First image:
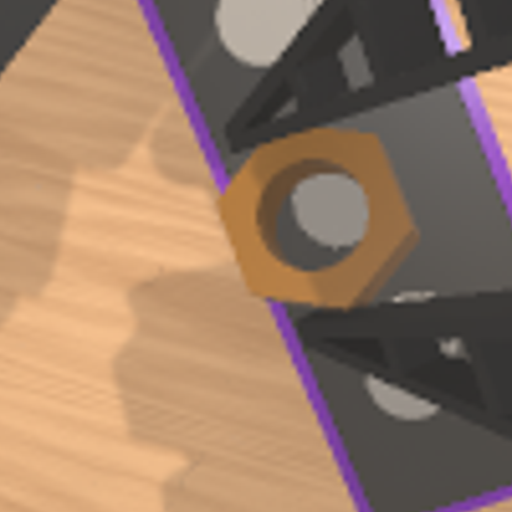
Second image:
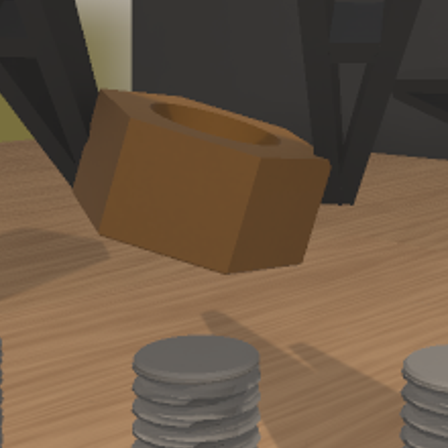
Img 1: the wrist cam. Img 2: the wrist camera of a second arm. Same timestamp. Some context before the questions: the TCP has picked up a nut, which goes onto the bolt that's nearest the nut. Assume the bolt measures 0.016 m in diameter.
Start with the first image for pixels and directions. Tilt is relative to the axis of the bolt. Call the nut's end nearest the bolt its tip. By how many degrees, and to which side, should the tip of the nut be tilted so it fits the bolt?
5° to the left
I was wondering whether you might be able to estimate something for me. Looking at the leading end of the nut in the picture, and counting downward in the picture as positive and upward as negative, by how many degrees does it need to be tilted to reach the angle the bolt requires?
-15°
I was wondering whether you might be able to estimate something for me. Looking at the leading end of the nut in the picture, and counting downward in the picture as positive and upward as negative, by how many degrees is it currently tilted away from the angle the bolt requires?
+15°
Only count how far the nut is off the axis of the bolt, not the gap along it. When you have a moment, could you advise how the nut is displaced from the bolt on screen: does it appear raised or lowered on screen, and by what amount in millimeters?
Lowered, 2.0 mm
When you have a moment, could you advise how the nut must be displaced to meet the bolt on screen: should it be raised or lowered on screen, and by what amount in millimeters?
Raised, 2.0 mm
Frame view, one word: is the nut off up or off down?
down
